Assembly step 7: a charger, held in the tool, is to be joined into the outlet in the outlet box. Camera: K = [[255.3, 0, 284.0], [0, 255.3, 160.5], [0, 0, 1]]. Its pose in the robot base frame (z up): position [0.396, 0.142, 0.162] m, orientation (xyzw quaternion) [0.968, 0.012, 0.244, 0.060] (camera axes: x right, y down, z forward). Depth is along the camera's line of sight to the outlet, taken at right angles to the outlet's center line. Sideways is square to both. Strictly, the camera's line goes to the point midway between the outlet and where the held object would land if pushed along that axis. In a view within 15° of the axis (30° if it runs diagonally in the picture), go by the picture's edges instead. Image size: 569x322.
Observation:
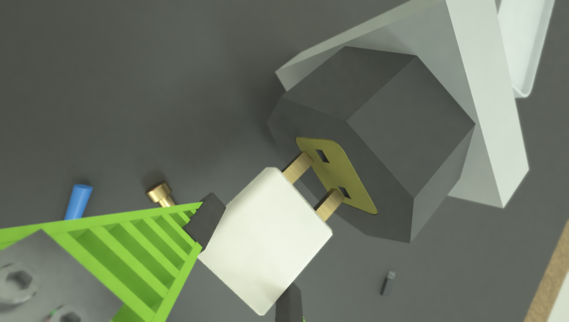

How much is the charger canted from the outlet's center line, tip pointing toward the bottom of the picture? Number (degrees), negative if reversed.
-2

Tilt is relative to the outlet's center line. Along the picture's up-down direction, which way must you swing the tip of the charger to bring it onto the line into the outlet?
Downward

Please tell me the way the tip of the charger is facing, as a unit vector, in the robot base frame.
[0.74, 0.67, 0.00]

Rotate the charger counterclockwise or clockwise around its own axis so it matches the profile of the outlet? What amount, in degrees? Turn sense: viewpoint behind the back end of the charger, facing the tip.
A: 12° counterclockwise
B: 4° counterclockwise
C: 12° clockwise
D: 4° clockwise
C

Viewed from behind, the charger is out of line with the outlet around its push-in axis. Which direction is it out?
Counterclockwise

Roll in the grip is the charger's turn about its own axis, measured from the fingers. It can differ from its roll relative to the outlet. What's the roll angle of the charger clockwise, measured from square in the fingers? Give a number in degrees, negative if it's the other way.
0

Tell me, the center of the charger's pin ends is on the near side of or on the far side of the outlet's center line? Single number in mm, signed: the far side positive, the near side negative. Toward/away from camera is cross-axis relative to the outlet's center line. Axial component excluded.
-2.0

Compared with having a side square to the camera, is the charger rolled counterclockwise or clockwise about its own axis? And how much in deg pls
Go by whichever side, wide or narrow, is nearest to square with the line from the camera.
clockwise, 22°

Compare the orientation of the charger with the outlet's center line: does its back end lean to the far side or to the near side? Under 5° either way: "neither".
neither

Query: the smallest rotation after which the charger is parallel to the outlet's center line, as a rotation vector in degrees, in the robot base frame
[0, 0, -2]

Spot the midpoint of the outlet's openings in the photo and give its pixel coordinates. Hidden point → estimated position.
(333, 175)

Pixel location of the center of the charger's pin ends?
(323, 174)

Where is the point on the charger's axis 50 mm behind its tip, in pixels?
(239, 264)

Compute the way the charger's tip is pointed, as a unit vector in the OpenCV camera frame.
[0.69, -0.67, 0.28]

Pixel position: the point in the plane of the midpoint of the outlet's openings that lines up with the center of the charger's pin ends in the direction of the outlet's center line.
(329, 168)

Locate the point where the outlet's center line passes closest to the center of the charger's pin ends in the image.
(327, 181)

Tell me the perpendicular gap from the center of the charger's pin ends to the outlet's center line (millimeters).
3.7 mm
